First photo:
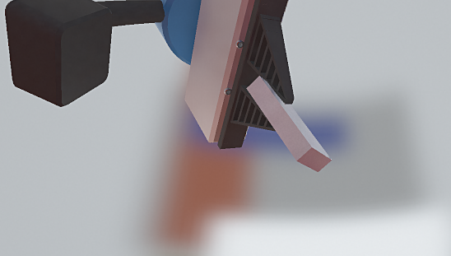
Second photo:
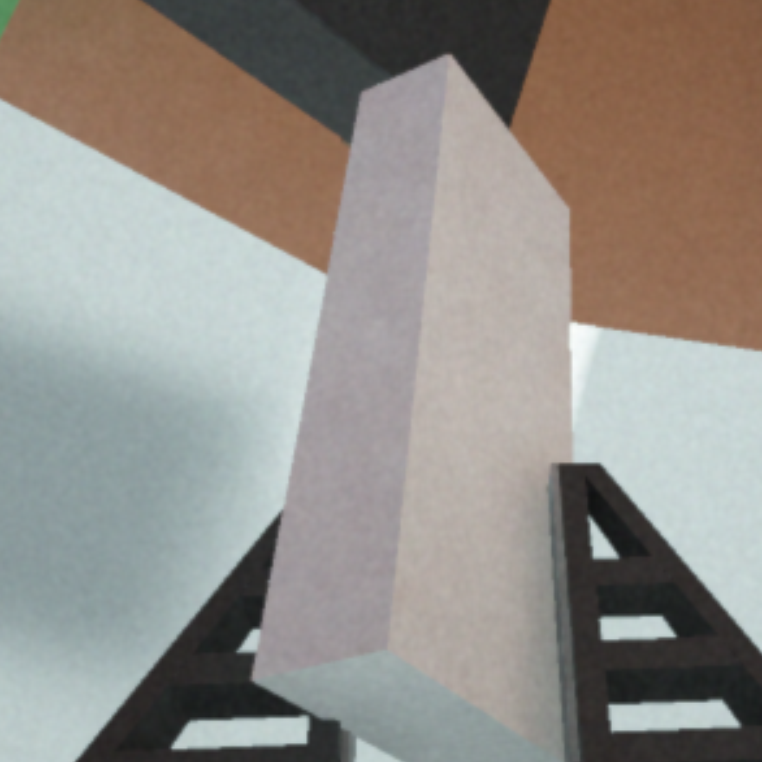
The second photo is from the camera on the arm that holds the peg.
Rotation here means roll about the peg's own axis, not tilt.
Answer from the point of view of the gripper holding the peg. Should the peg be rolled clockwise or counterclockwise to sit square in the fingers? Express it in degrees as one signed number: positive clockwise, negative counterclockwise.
31.5

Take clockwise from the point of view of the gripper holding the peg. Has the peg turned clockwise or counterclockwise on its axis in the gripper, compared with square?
counterclockwise

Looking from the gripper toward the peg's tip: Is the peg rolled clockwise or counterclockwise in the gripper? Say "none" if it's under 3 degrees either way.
counterclockwise

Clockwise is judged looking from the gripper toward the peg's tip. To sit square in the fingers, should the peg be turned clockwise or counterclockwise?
clockwise
